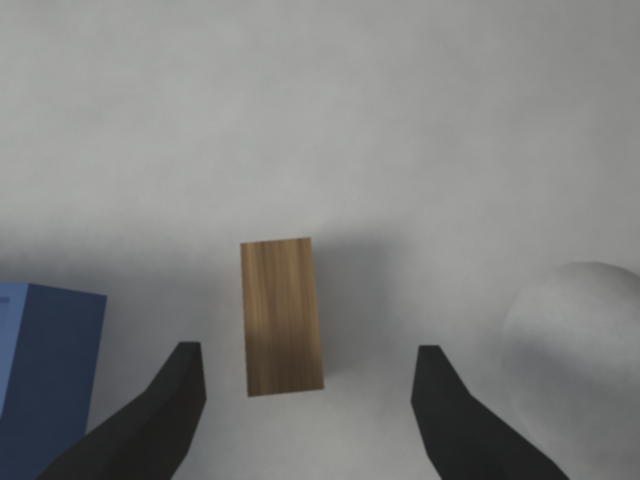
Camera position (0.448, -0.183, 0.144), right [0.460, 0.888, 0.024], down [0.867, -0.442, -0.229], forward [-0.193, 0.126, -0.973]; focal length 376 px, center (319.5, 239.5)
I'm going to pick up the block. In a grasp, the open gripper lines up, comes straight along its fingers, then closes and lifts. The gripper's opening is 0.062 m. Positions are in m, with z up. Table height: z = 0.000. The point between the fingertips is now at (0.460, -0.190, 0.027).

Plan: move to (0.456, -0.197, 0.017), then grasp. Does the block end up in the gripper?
Yes.

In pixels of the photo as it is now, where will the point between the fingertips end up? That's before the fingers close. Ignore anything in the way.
(283, 371)

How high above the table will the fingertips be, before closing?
0.017 m

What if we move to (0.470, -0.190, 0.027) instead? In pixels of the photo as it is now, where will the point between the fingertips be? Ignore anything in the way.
(325, 405)

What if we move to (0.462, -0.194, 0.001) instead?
(300, 378)

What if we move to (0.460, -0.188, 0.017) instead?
(313, 368)
